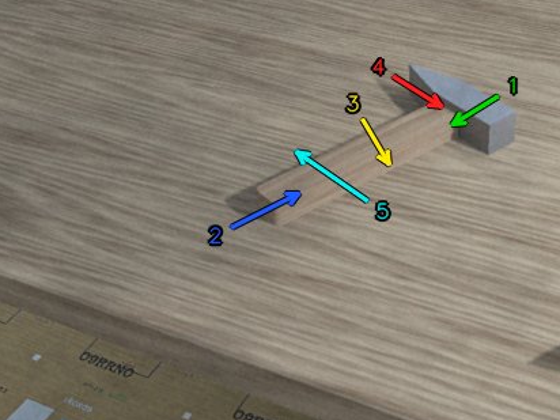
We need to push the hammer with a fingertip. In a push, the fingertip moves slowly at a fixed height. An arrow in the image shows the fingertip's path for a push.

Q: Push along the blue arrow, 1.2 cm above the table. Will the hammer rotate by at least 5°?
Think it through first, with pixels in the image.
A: The push goes from (232, 226) to (298, 193).
In the image, it goes mostly right.
The center of mass is at (453, 114).
The push's line passes through the center of mass.
Pushing right, through the center of mass, slides it with almost no turn.
Answer: No.
